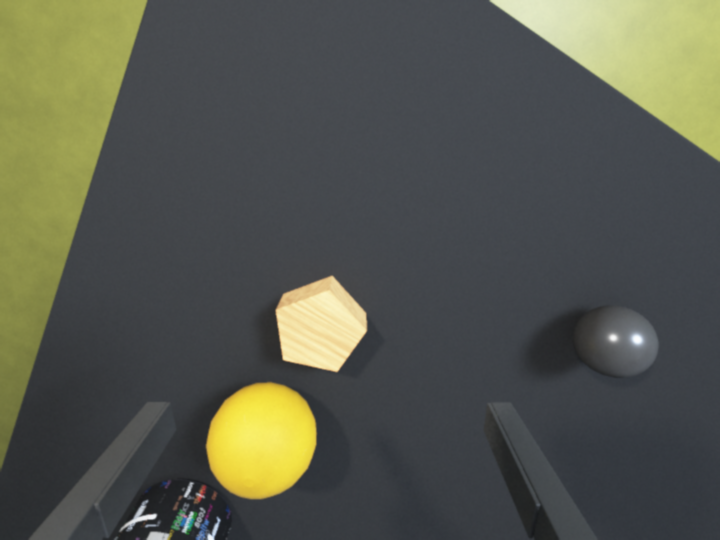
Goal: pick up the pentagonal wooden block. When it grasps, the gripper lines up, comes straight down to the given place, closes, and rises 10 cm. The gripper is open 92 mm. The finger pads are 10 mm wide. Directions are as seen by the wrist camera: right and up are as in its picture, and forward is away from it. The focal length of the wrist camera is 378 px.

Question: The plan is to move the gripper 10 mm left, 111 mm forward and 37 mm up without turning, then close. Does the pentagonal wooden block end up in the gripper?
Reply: No.
